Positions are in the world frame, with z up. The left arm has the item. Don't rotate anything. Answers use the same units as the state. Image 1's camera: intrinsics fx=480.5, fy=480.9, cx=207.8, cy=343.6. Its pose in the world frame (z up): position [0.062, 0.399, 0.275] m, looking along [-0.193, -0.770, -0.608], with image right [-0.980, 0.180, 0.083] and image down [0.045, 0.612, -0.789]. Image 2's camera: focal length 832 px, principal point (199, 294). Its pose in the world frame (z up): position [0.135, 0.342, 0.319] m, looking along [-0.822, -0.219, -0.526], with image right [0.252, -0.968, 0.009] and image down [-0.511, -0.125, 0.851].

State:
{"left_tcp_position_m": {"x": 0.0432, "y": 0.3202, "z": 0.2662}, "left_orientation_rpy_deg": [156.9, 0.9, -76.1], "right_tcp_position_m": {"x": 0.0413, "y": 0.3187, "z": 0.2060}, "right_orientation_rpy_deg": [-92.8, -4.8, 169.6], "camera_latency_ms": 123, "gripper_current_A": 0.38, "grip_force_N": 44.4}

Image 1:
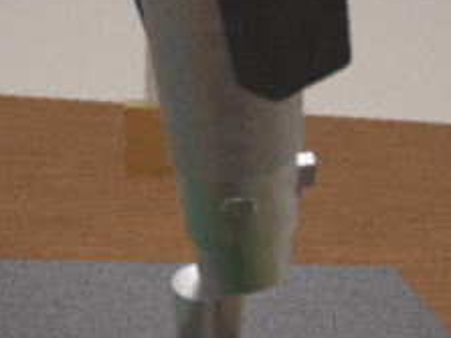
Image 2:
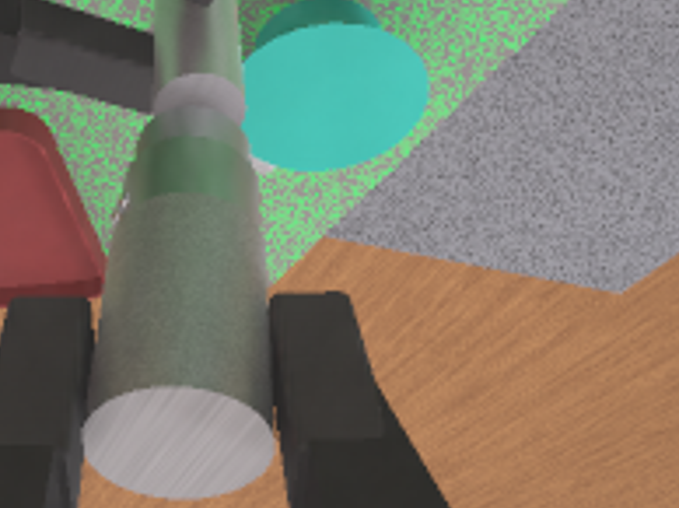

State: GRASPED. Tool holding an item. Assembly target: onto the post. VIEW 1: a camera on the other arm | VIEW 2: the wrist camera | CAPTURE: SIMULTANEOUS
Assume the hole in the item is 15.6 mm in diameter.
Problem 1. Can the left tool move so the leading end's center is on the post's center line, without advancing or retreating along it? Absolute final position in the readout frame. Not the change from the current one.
{"x": 0.0504, "y": 0.3209, "z": 0.2656}
